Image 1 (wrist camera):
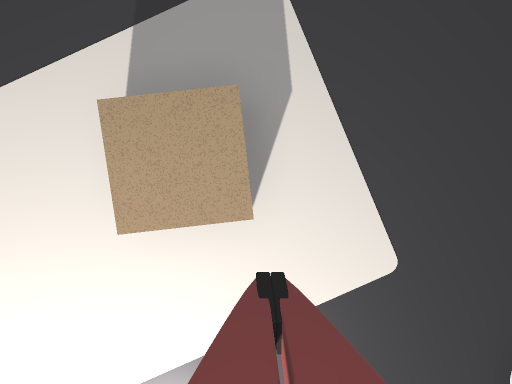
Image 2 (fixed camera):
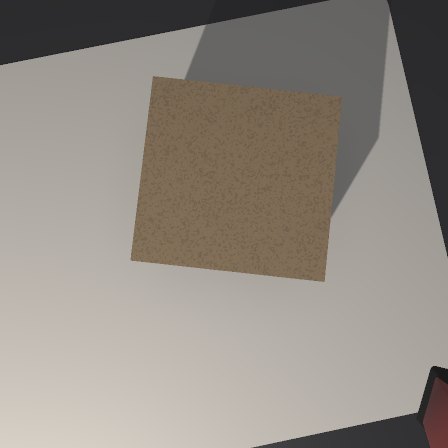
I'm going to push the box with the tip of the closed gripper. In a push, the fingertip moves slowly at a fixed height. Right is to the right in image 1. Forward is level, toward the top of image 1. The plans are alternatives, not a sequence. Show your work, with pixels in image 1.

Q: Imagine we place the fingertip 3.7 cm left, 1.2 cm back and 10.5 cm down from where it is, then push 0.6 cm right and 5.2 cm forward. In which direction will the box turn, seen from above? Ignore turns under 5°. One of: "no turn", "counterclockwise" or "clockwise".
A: Center of mass: (183, 160)
Path: (210, 250) to (218, 179)
Looking along the push, its line passes 2.7 cm right of the center of mass.
Pushing on the right turns it counterclockwise.
Answer: counterclockwise

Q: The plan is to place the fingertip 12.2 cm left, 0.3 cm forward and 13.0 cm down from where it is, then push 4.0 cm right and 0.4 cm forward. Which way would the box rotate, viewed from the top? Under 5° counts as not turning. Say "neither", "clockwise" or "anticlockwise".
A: Center of mass: (183, 160)
Path: (104, 224) to (154, 218)
Looking along the push, its line passes 4.3 cm right of the center of mass.
Pushing on the right turns it counterclockwise.
Answer: anticlockwise
